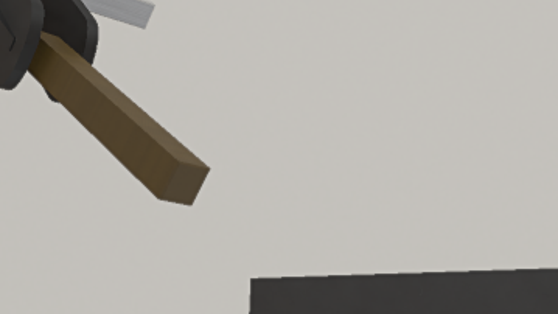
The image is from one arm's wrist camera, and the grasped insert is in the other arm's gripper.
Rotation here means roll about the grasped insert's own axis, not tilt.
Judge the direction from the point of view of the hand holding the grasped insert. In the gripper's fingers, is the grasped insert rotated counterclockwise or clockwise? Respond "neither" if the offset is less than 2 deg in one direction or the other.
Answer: counterclockwise
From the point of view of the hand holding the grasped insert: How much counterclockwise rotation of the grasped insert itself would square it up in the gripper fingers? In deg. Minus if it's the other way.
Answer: -4
